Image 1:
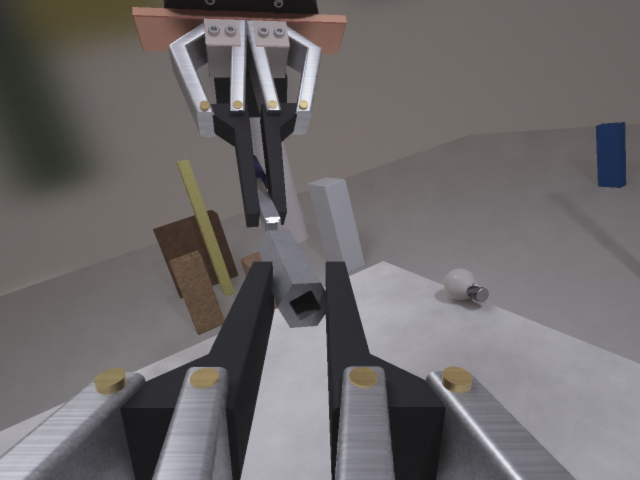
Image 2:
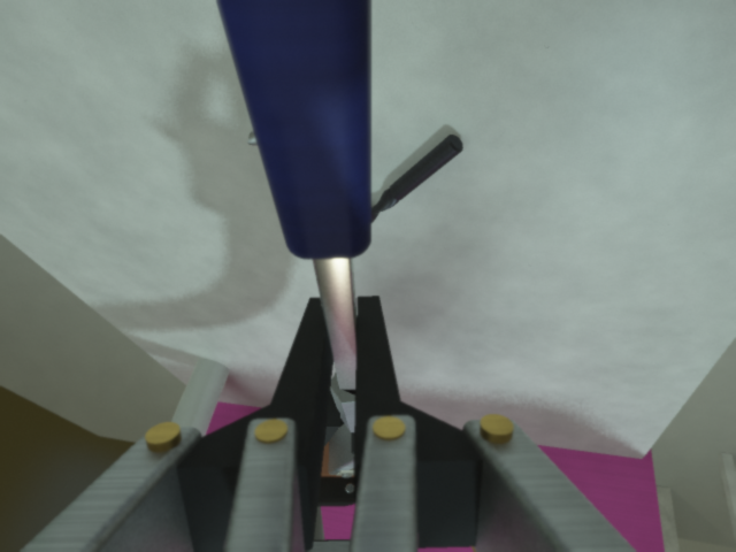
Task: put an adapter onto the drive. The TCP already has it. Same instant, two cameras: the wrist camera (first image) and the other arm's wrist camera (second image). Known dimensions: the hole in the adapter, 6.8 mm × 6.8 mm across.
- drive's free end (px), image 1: [273, 226]
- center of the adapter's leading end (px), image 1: [278, 247]
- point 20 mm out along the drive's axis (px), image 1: [280, 244]
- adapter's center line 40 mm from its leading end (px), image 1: [302, 298]
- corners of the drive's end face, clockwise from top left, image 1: [266, 220], [279, 219], [280, 232], [266, 233]
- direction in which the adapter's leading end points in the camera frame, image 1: [-0.26, -0.34, 0.91]
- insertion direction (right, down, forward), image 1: [-0.23, -0.34, 0.91]
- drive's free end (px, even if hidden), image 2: [350, 380]
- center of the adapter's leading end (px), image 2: [351, 382]
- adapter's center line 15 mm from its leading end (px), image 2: [354, 395]
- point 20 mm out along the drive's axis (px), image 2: [352, 398]
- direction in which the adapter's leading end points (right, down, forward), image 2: [-0.04, -0.50, -0.87]
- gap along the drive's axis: 14 mm
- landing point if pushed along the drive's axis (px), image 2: [349, 369]
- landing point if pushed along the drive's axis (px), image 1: [273, 234]
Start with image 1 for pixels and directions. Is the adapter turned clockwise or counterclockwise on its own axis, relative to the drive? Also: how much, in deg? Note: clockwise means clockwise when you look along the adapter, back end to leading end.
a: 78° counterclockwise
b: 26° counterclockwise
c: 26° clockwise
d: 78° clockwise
b
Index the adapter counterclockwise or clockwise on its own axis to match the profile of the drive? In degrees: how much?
clockwise, 26°
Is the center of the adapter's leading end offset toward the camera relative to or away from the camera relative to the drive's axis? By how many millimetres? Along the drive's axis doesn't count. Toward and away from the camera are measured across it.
away, 3 mm
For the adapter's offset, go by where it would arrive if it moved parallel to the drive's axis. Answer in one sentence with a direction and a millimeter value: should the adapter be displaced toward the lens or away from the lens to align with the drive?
It should be displaced 3 mm toward the lens.
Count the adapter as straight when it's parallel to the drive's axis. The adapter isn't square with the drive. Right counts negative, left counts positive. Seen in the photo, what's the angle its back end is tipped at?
-2°
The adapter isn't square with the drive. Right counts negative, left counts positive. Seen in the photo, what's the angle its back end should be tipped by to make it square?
2°
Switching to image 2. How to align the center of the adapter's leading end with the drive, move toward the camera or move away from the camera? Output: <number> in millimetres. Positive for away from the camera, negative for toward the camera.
-3
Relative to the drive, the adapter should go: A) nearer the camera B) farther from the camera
A
